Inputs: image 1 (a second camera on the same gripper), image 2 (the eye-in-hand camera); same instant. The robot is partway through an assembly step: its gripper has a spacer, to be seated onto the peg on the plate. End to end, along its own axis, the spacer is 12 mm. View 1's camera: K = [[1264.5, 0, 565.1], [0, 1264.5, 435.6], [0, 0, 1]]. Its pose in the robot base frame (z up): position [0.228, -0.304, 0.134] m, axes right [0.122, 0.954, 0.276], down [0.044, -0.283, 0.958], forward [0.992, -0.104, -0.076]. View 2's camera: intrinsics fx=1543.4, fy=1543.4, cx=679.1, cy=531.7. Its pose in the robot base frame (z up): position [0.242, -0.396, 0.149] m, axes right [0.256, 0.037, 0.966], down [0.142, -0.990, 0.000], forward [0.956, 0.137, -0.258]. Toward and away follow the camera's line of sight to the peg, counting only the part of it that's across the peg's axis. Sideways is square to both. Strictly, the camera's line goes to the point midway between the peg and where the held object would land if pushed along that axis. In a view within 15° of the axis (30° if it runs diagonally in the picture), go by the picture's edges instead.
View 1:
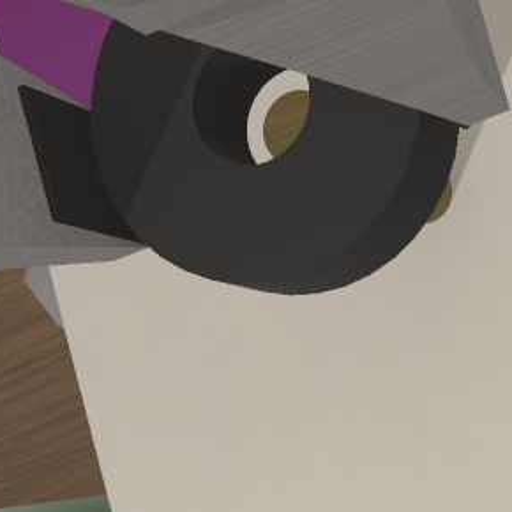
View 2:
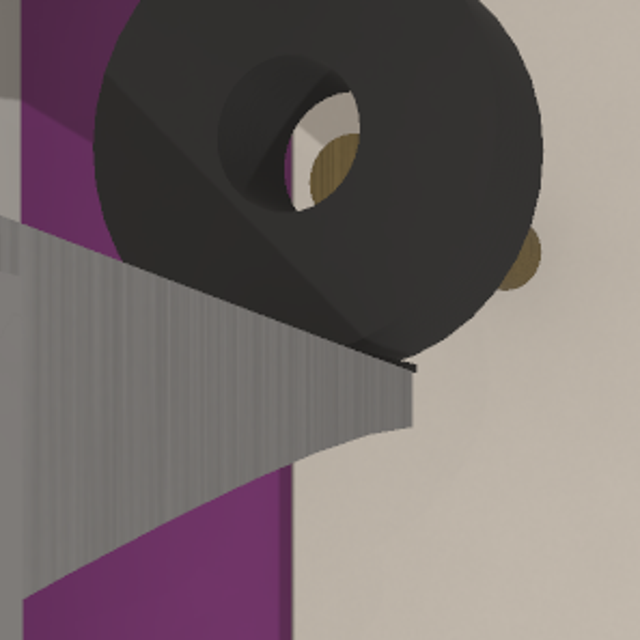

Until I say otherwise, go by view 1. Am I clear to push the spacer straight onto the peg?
Yes. It's lined up and straight, so push it straight on.
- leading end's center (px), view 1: (300, 126)
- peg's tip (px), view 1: (297, 128)
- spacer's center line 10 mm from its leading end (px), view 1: (260, 105)
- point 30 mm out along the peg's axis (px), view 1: (159, 56)
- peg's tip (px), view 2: (351, 180)
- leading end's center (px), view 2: (349, 164)
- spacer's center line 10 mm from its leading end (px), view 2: (300, 140)
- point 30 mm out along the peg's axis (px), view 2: (182, 99)
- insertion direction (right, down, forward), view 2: [0.26, 0.00, 0.97]
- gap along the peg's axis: 1.7 mm
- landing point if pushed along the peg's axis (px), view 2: (357, 168)
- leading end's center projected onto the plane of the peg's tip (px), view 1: (307, 129)
